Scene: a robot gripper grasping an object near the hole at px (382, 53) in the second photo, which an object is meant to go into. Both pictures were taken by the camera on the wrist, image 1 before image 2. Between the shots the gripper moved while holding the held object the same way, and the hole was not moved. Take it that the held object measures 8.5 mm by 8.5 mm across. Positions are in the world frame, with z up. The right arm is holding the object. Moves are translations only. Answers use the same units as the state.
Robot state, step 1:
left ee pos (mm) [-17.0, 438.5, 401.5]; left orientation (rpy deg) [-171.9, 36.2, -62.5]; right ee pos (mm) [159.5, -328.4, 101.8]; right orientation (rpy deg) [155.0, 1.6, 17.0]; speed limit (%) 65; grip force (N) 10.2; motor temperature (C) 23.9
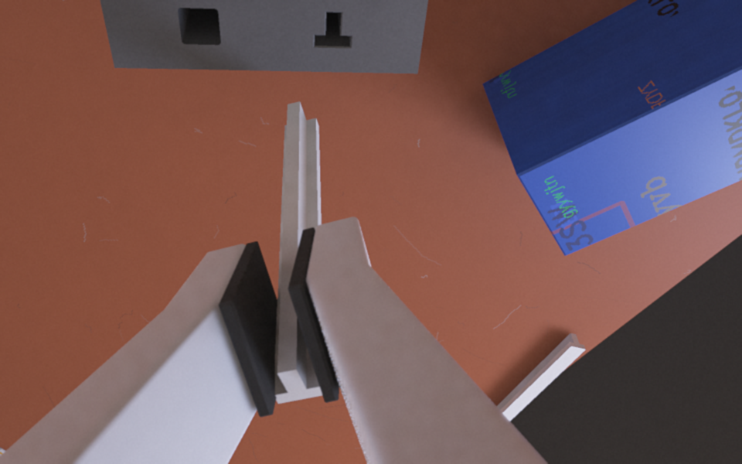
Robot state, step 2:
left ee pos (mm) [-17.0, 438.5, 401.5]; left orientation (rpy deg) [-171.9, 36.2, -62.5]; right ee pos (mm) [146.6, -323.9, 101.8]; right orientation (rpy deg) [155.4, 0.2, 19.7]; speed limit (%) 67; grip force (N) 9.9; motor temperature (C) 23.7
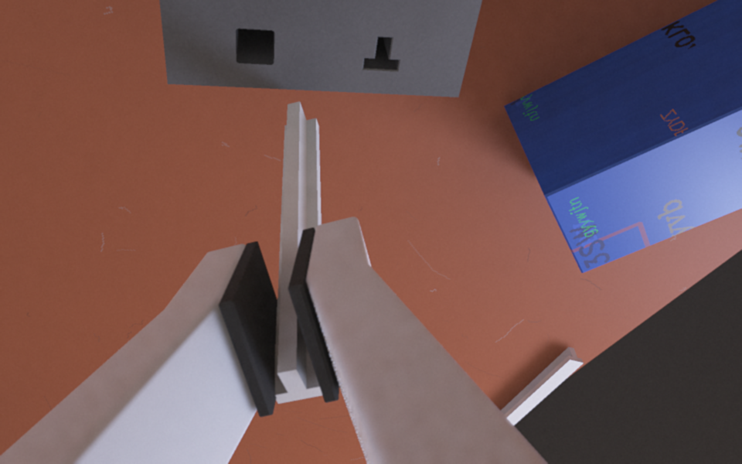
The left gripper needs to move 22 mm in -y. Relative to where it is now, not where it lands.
[0.0, -22.0, 0.0]
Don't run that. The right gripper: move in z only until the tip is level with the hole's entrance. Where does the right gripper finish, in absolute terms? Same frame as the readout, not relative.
[146.6, -323.9, 100.5]
